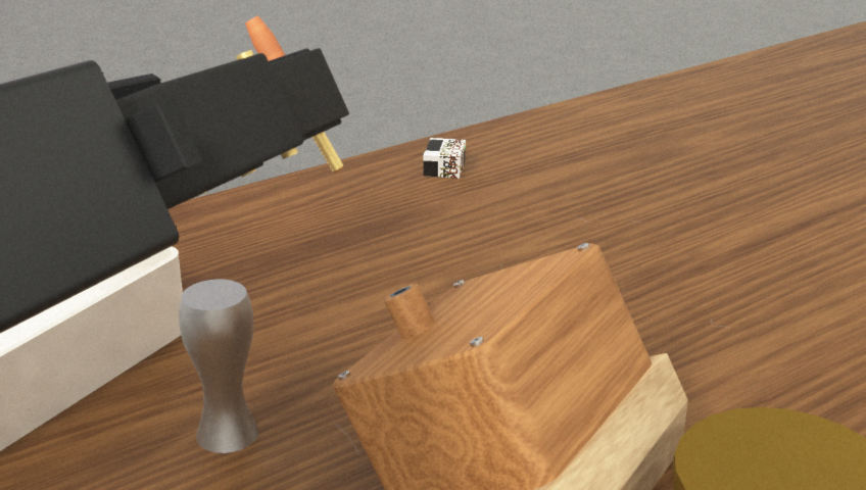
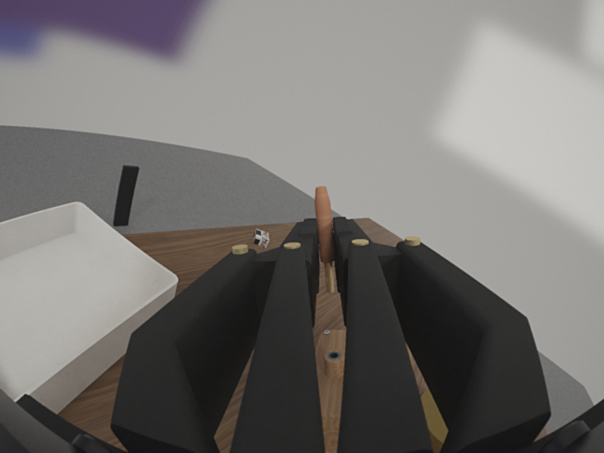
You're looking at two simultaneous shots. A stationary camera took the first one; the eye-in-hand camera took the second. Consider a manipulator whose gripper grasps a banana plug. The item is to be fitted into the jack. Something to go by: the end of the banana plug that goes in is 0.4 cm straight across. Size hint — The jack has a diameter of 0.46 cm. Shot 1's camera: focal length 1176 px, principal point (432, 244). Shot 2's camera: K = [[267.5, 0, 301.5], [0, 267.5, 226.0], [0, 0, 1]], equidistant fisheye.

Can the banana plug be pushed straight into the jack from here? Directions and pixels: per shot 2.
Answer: Not yet. Tilt the banana plug's rear end 4.9° away from the viewer, pivoting on its leading end. Shift the banana plug 0.6 mm away from the viewer. Then slide it straight in.
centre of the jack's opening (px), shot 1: (400, 291)
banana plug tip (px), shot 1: (338, 170)
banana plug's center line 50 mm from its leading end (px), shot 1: (256, 27)
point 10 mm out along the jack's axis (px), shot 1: (386, 263)
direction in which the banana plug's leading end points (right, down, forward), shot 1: [0.48, 0.85, 0.21]
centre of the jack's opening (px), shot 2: (333, 355)
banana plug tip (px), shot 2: (330, 291)
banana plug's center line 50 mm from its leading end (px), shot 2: (321, 193)
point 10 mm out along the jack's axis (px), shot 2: (333, 342)
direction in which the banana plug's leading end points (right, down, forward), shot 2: [0.12, 0.94, 0.31]
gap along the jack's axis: 43.1 mm
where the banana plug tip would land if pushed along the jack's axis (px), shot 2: (333, 356)
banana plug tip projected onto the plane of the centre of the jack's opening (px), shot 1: (398, 292)
